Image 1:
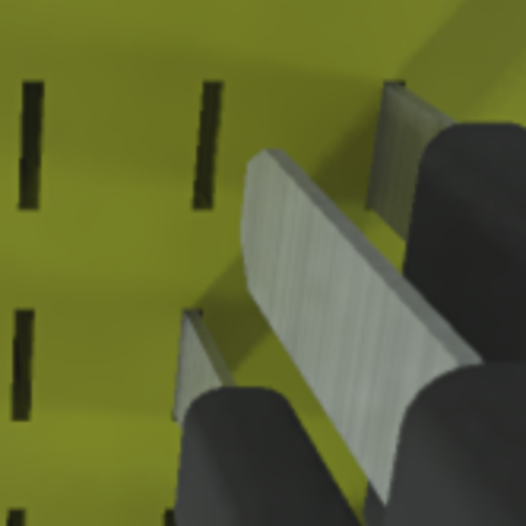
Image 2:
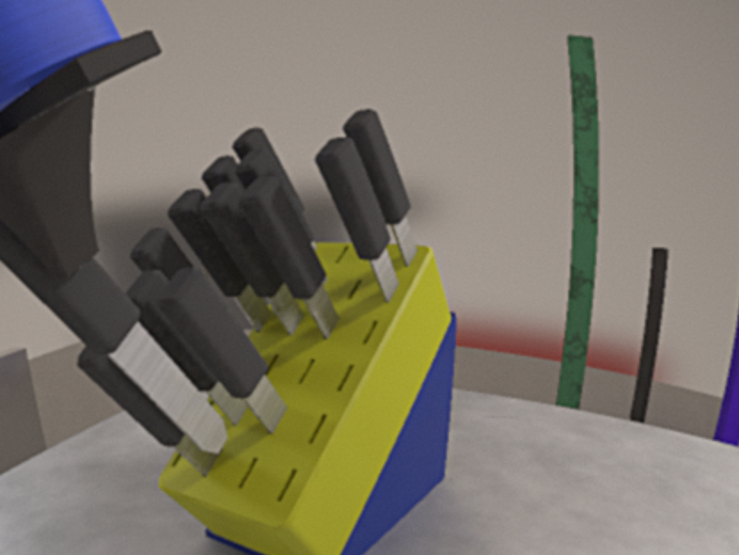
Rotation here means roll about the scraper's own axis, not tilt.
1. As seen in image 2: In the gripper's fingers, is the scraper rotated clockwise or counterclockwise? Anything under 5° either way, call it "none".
none
